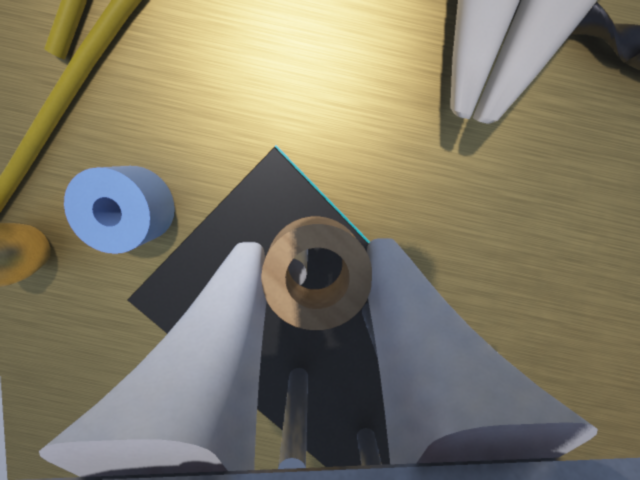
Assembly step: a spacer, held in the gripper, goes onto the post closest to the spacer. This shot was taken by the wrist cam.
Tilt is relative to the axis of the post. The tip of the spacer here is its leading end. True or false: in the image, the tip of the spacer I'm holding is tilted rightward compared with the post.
False

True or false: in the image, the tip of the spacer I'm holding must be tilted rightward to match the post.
True

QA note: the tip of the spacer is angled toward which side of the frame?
Left

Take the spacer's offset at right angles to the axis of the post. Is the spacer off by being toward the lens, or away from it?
Toward the lens, 4.1 mm.

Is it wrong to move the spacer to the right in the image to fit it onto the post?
Yes

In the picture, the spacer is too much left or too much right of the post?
Too much right

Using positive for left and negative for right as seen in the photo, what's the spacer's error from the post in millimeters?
-6.4 mm
